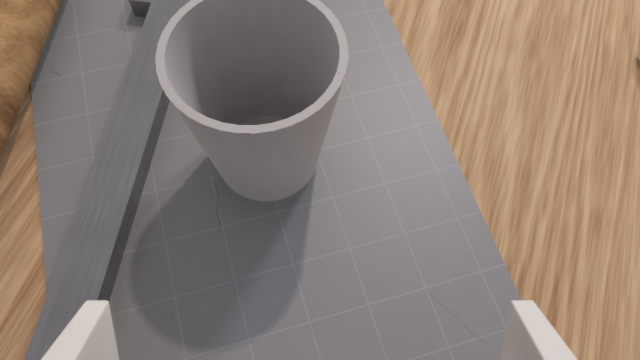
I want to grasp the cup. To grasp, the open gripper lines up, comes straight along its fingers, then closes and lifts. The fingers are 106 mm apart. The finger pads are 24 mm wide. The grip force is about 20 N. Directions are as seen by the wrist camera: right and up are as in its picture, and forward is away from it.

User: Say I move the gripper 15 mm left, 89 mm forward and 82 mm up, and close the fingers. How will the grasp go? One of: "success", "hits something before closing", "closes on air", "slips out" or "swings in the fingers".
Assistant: success

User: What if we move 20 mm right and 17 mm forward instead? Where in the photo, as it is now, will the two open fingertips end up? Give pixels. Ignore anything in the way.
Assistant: [203, 321] and [551, 320]

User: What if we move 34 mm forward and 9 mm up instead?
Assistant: [153, 279] and [469, 279]
